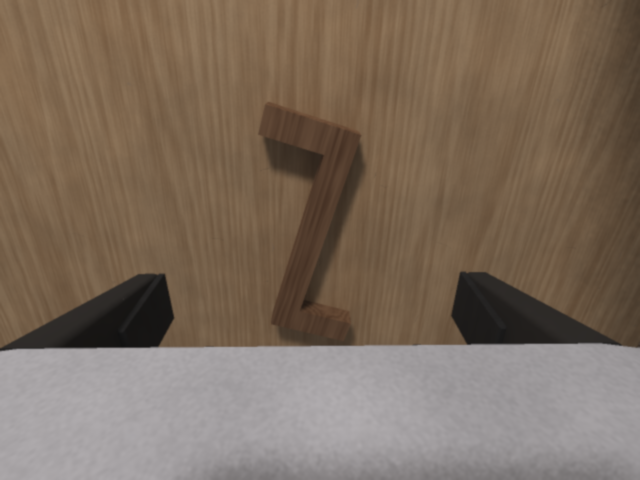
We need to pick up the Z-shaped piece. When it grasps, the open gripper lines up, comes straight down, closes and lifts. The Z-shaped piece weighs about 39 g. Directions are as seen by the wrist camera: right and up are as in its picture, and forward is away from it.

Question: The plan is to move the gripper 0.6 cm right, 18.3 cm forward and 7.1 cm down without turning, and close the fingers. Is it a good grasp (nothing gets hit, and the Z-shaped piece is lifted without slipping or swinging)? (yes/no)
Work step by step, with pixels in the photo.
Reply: Open fingertips: [270, 348] and [379, 347]
Their height above the table: 0.6 cm
Way in: clear.
Between the pads: nothing. They close 0.7 cm to the side of it.
Answer: no

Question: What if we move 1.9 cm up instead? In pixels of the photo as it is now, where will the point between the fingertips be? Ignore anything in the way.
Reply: [313, 236]

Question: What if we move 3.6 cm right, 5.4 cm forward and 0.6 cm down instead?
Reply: [391, 289]
